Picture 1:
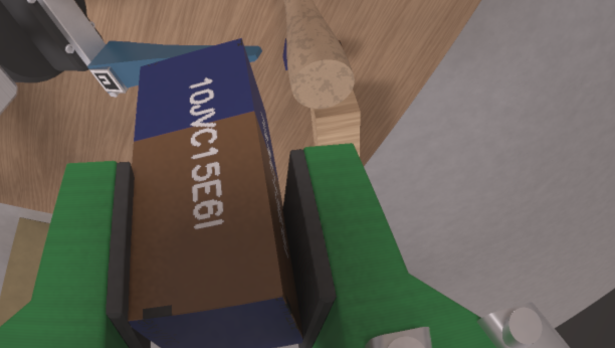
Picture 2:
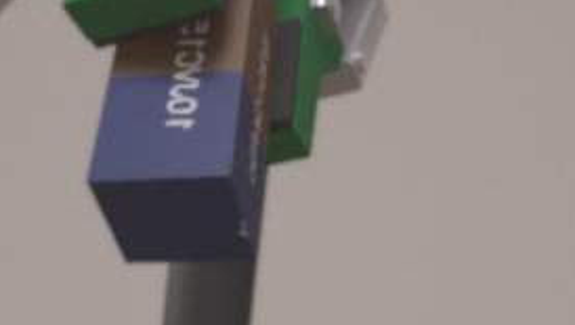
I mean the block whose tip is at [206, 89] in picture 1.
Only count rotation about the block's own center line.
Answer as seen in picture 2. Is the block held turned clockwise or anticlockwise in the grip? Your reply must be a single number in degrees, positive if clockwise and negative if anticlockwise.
14.6

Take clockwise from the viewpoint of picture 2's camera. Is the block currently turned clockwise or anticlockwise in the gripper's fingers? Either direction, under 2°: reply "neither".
clockwise
